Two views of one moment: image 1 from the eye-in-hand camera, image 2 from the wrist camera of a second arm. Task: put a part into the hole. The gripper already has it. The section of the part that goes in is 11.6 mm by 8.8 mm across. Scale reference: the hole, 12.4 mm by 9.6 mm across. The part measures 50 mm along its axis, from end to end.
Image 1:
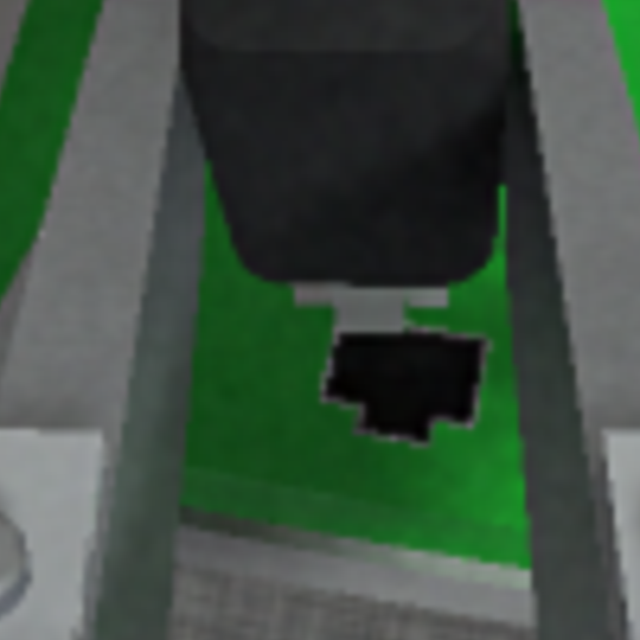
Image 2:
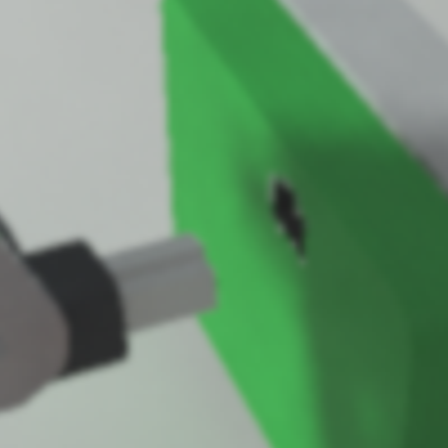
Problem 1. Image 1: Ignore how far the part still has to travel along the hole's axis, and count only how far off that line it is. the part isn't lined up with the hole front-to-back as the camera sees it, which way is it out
back, away from the camera

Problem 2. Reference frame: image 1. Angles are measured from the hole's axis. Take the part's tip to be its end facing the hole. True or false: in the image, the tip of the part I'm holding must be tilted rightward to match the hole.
False

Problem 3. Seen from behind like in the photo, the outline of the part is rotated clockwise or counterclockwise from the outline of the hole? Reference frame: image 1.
counterclockwise

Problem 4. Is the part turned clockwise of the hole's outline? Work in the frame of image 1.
No.

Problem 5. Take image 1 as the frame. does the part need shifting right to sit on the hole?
yes

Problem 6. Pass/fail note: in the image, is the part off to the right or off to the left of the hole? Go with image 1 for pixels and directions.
Off to the left
